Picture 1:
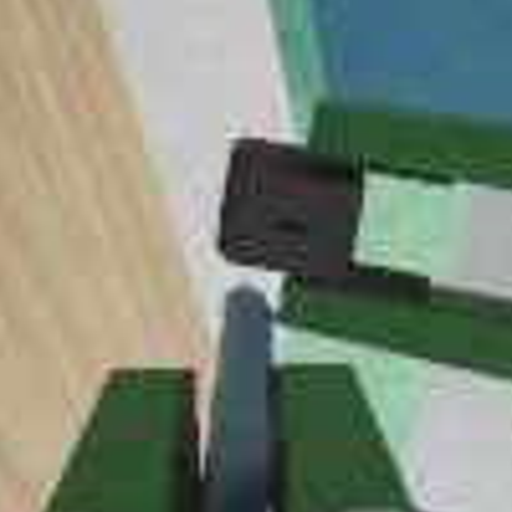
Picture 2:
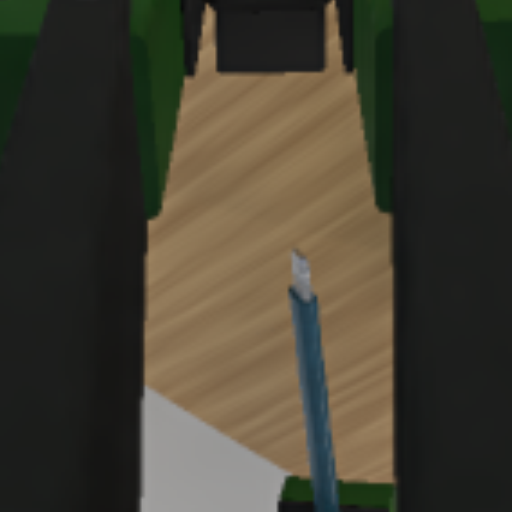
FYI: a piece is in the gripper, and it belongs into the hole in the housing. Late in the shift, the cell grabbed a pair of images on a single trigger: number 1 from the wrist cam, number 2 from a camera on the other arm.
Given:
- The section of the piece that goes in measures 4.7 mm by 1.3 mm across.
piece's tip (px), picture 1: (251,291)
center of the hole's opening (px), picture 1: (292,226)
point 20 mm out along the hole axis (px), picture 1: (297,255)
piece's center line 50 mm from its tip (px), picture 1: (239,449)
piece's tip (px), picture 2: (298,252)
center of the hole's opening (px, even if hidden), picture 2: (272,53)
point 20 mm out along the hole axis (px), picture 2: (277,189)
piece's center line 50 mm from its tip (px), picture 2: (326,505)
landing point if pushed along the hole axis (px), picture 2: (291,39)
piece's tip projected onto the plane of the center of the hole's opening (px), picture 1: (250,237)
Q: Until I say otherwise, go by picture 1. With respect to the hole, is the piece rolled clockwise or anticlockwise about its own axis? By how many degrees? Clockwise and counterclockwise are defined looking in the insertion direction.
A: Unclear from this view: somewhere between 38° clockwise and 2° clockwise. I'd look again from closer, or from another side.
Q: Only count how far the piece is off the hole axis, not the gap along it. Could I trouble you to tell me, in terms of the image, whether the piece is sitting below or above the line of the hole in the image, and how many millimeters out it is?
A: Below, 1.6 mm
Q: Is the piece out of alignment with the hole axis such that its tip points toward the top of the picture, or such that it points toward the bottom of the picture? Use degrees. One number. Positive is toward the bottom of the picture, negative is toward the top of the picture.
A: -4
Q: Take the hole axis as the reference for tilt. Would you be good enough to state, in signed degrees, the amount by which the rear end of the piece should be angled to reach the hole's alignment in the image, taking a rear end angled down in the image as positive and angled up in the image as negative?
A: -4°
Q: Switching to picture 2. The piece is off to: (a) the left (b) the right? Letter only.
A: b
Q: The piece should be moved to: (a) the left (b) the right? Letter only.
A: a
